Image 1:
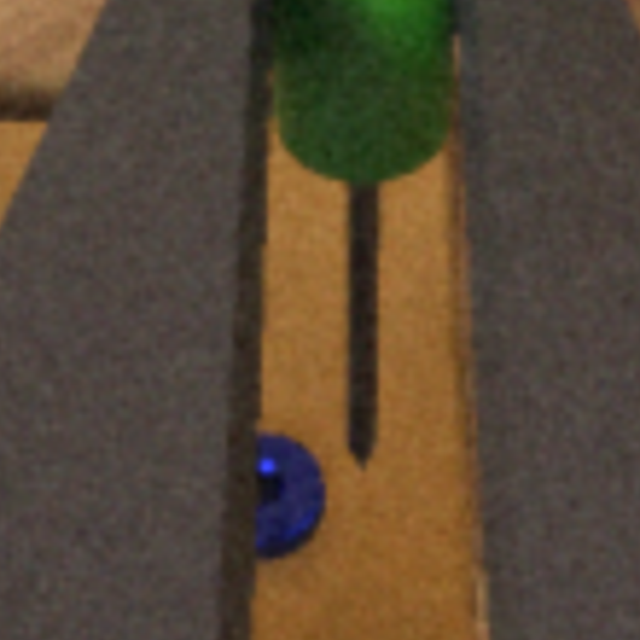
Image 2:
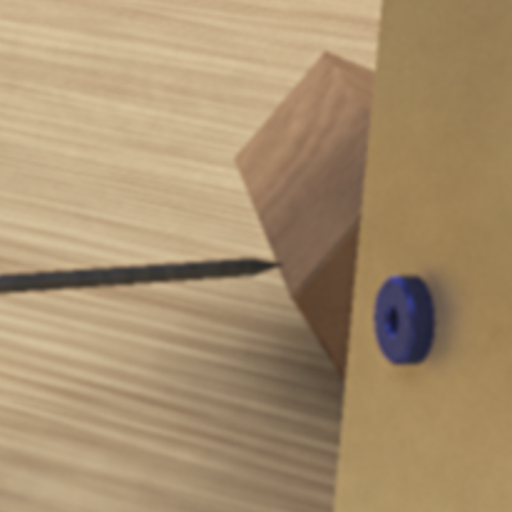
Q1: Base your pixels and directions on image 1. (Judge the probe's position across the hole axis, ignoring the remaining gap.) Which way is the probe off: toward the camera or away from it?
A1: Toward the camera, 4.2 mm.

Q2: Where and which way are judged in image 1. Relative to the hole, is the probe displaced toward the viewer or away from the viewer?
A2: Toward the viewer

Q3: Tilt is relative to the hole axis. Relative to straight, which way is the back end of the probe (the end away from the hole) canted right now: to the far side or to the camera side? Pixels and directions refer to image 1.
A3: Far side

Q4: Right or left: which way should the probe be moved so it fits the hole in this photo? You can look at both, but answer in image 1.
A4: left

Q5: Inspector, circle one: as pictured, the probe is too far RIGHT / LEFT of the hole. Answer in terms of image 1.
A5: Right
